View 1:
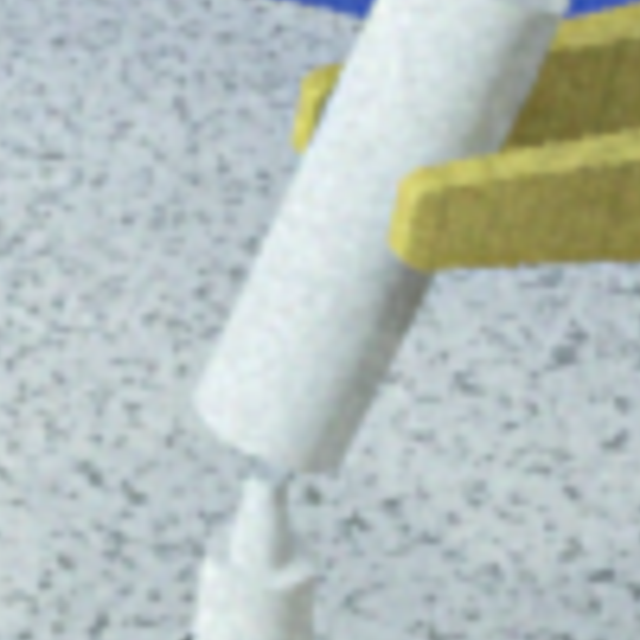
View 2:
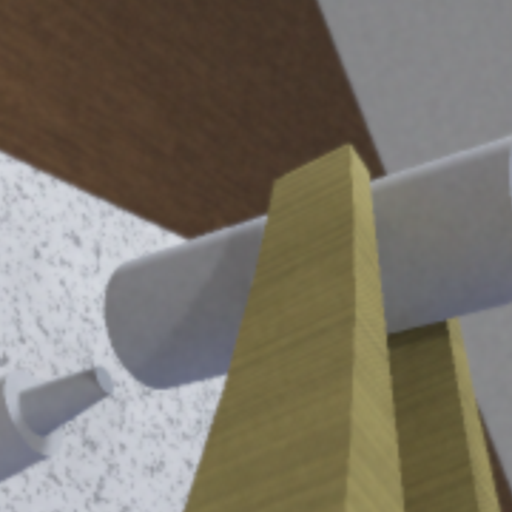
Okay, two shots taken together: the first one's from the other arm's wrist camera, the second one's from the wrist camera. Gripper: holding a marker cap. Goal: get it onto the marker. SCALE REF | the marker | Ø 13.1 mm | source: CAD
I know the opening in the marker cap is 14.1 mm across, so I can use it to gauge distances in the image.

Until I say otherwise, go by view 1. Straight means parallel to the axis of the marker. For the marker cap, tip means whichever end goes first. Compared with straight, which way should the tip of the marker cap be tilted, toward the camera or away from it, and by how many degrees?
Away from the camera, 7°
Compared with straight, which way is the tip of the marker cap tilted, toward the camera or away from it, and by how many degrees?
Toward the camera, 7°
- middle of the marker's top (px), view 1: (268, 473)
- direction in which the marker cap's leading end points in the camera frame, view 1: [-0.30, 0.86, 0.42]
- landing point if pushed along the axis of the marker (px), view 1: (263, 494)
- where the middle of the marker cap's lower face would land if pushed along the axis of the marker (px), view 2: (92, 352)
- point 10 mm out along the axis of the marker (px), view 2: (173, 347)
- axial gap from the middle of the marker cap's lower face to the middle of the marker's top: 8.4 mm
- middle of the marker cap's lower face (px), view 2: (150, 324)
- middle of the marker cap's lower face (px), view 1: (269, 427)
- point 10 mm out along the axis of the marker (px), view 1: (274, 395)
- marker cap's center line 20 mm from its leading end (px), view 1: (347, 264)
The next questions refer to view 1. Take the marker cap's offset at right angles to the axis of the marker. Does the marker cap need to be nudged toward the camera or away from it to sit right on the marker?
Away from it
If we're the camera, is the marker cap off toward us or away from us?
toward us
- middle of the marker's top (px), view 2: (104, 379)
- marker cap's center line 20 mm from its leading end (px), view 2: (281, 286)
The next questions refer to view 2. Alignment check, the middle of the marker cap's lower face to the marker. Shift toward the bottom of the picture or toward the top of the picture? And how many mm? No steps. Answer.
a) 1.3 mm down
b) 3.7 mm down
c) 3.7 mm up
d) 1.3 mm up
b
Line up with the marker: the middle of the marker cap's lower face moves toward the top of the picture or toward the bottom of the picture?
down
